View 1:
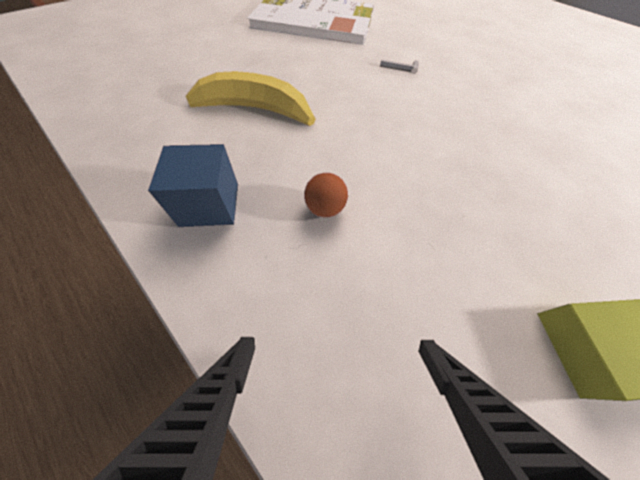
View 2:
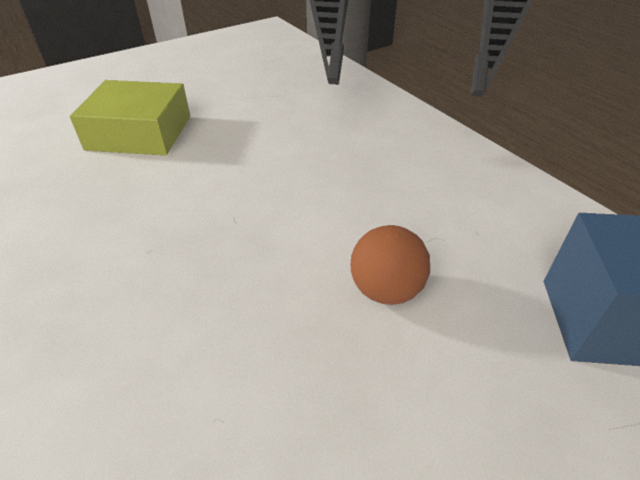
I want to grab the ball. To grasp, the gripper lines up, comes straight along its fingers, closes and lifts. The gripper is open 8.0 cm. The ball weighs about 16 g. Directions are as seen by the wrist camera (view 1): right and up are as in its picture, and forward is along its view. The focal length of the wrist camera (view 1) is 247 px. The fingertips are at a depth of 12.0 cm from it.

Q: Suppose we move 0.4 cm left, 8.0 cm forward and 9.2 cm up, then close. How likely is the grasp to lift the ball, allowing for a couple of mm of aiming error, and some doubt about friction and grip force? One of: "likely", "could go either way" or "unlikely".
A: likely

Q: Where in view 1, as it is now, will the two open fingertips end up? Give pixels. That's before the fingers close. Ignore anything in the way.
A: (276, 188) and (374, 191)

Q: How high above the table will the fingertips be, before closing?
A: 2.5 cm
